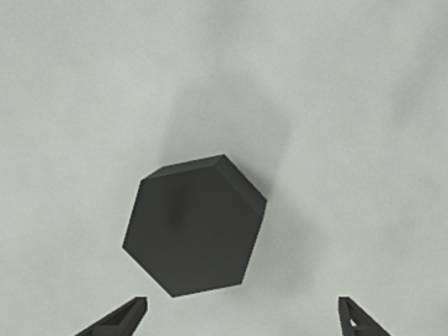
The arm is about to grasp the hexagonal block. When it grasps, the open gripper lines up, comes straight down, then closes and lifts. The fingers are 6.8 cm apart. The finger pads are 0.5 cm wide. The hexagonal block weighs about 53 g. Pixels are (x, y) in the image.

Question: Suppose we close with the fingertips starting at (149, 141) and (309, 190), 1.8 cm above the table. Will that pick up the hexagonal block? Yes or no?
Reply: No
